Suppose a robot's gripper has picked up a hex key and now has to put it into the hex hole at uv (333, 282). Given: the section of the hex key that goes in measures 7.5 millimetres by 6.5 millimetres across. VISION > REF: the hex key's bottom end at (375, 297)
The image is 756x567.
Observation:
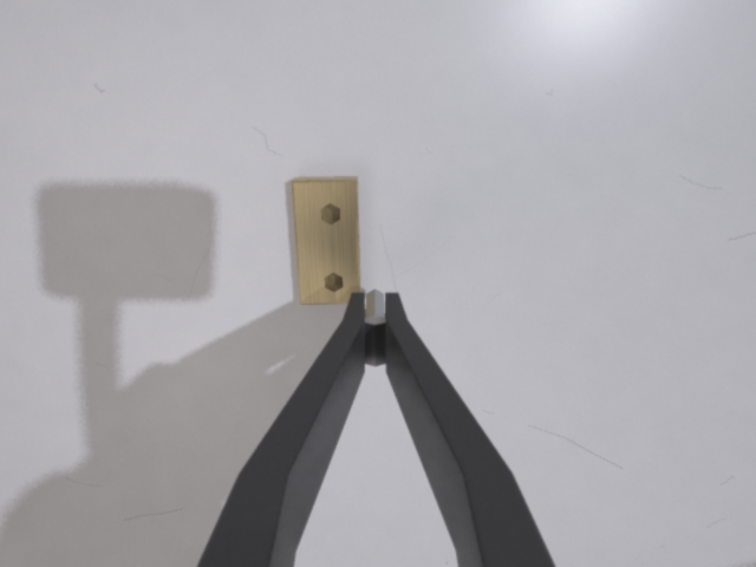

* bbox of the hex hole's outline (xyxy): [324, 273, 343, 291]
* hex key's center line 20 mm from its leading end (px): (375, 317)
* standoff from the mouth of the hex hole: 6 mm
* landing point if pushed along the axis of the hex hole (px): (375, 292)
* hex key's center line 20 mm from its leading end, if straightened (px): (375, 318)

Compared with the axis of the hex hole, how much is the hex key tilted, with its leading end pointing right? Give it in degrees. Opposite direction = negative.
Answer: 0.1

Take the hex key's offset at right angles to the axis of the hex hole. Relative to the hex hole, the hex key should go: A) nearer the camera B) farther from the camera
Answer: A
